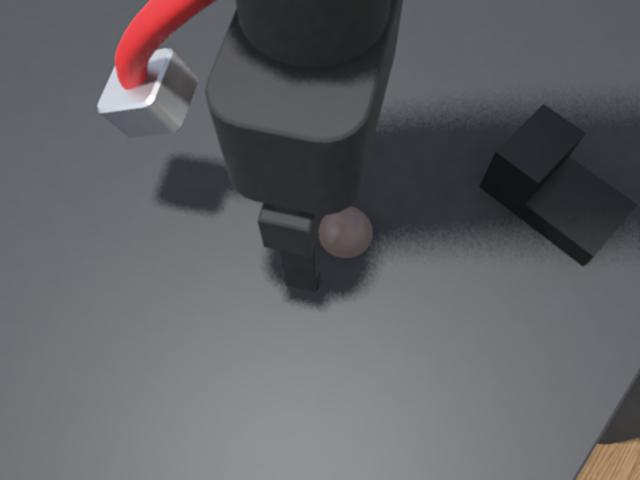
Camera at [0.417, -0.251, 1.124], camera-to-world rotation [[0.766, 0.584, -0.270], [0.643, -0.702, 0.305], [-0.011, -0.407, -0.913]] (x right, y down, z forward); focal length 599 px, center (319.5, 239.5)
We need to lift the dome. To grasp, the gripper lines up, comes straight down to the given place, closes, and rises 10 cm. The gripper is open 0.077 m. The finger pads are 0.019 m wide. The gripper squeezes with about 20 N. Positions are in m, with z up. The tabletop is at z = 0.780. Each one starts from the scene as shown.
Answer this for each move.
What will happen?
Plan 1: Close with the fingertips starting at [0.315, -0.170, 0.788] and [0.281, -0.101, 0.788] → The fingers miss it, and close on air.
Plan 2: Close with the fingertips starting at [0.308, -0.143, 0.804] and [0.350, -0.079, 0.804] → The fingers miss it, and close on air.
